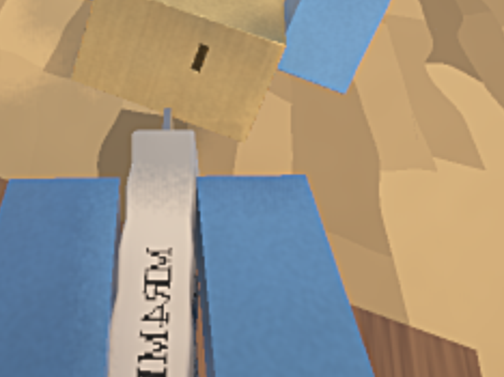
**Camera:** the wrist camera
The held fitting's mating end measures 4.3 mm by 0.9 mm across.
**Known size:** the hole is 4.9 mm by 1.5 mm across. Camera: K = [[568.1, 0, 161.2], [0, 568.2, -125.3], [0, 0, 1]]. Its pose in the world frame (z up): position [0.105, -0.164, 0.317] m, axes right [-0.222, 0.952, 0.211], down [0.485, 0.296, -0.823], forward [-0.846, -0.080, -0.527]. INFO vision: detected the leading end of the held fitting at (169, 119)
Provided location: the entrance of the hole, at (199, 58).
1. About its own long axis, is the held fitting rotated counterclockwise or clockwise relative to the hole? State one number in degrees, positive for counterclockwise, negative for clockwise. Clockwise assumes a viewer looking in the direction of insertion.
21
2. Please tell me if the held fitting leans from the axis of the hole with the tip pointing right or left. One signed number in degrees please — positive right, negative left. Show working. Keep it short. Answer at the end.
Tip at (169, 119)
20 mm back along its center line: (158, 291)
If it were straight, that would be at (136, 263)
The difference has a component of 27.2 px right
At about 10.52 px/mm, that's 27.2 / 10.52 = 2.6 mm
Its rear end leans asin(2.6 / 20) = 7° that way, so its tip points left
So: -7
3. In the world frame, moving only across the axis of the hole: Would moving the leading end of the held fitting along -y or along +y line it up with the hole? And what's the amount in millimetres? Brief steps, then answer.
Move right ≈ 2.5 mm, along [-0.03, 0.99, 0.11]
Move farther from the camera ≈ 0.5 mm, along [0.23, 0.11, -0.97]
y: 2.5 × 0.99 + 0.5 × 0.11 = 2.5 mm
So: 2.5 mm +y
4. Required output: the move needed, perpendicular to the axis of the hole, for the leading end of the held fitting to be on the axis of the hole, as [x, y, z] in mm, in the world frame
[0.0, 2.5, -0.2]
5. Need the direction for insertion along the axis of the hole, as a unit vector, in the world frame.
[-0.97, 0.00, -0.23]
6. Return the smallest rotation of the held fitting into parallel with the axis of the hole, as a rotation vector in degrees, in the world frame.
[2, -9, -8]
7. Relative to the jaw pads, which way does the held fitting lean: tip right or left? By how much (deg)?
4° right
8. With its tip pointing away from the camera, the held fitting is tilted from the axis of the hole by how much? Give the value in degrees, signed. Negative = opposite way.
-10
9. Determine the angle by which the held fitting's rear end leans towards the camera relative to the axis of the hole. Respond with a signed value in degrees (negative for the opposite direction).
-10
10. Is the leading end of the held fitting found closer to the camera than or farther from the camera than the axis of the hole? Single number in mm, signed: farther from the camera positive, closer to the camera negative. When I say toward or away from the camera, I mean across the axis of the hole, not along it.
-0.5
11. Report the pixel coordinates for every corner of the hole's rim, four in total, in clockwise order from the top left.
(200, 43), (209, 47), (199, 72), (190, 69)
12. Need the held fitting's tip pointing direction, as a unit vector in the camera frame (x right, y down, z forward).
[0.06, -0.46, 0.89]
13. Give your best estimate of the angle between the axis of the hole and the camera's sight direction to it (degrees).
35
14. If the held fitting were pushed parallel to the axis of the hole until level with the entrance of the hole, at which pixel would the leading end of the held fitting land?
(184, 52)
